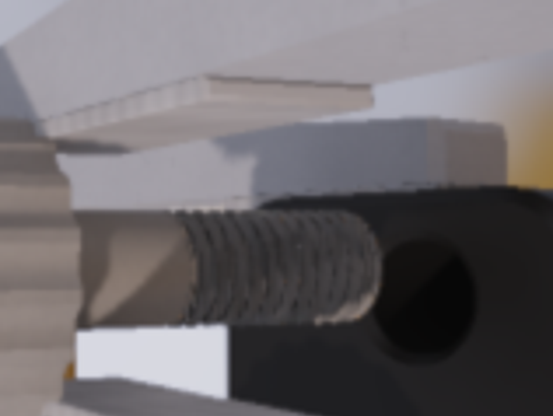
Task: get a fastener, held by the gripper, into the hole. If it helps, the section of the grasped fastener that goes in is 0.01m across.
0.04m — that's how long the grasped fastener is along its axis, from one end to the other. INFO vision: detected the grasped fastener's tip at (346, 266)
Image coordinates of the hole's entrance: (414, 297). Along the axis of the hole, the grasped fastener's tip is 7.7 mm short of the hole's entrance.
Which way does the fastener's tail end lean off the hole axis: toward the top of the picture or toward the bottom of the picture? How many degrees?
0°
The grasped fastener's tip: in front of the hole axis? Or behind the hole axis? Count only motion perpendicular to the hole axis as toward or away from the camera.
Behind
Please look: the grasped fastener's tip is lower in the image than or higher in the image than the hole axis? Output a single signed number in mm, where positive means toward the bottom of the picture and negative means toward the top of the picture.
-2.9
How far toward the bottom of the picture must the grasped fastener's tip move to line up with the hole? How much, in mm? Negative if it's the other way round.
2.9
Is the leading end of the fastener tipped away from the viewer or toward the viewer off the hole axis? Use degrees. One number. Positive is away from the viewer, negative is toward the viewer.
-15
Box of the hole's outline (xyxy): [364, 239, 468, 355]
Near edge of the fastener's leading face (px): (383, 264)
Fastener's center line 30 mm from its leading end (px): (33, 271)
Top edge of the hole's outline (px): (412, 238)
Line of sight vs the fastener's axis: 51°
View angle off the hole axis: 33°
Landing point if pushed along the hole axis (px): (397, 266)
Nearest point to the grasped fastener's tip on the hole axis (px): (363, 298)
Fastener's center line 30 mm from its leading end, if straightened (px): (89, 266)
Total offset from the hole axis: 3.3 mm
